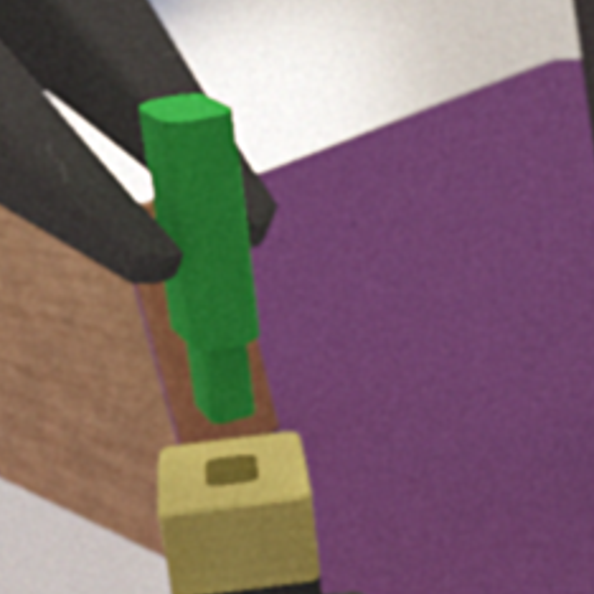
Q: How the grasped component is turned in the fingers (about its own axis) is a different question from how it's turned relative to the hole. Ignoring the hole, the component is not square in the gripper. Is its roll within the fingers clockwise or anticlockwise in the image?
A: Clockwise
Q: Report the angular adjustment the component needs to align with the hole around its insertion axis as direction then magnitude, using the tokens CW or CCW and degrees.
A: CW 18
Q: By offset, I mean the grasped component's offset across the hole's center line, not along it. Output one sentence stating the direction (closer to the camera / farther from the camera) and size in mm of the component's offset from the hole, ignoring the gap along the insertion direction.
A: The component is 3.6 mm closer to the camera.
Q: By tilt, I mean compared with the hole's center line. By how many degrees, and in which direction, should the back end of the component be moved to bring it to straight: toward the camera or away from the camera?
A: 3°, away from the camera
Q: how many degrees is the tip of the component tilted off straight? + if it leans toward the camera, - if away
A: -3°
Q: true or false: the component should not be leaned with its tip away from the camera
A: true
